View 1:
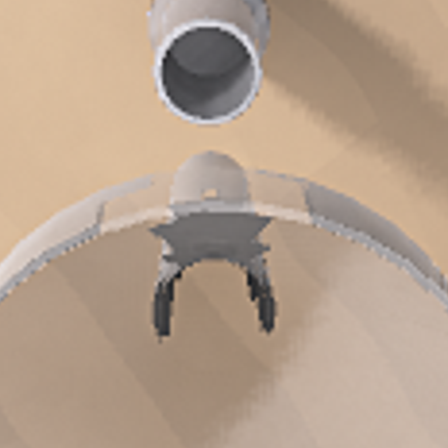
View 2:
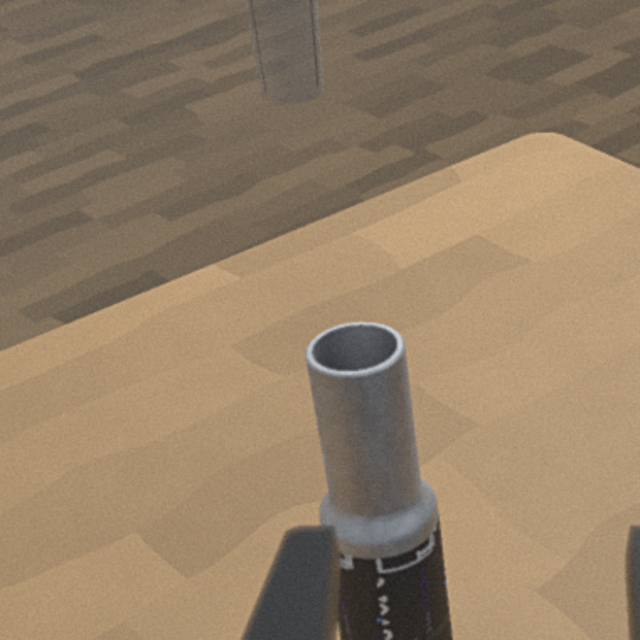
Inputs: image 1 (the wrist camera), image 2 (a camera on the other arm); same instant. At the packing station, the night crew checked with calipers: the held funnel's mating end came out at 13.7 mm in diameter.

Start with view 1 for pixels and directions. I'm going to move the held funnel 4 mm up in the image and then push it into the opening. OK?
Yes. It's already straight, so go ahead.
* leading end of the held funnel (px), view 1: (210, 187)
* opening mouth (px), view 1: (207, 73)
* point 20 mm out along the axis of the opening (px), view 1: (206, 100)
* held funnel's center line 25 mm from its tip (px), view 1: (212, 242)
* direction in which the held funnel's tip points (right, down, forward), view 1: [-0.01, -0.36, 0.93]
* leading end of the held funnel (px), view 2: (292, 90)
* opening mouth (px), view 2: (354, 347)
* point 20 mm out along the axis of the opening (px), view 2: (342, 258)
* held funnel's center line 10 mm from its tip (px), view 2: (285, 34)
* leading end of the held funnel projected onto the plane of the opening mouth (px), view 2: (332, 351)
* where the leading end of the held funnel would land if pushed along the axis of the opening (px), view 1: (212, 96)

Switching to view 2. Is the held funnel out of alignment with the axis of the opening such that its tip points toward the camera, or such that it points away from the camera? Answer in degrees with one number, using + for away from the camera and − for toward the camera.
0.9
